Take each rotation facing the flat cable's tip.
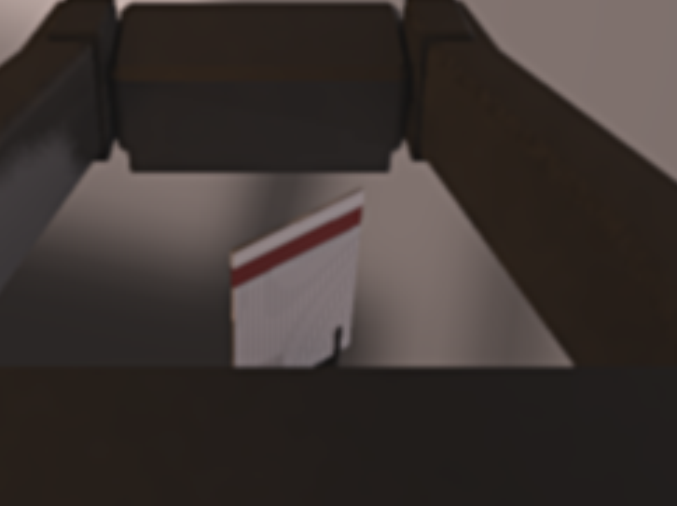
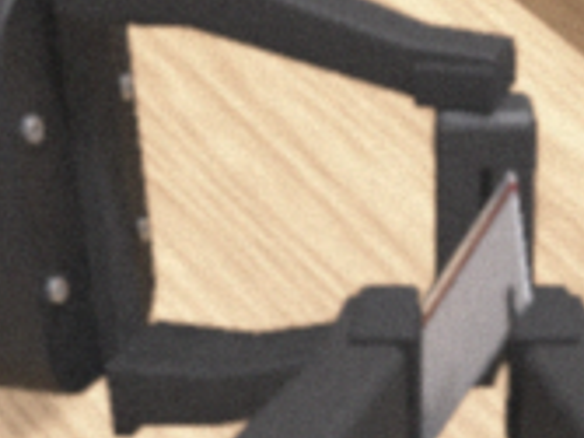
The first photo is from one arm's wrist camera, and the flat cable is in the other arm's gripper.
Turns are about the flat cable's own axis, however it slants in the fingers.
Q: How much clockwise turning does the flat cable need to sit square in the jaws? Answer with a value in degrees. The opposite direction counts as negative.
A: 30.9
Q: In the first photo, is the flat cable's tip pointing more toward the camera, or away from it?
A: toward
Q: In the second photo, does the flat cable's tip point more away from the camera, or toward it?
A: away
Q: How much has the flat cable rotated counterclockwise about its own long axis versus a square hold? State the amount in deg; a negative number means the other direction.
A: 30.9
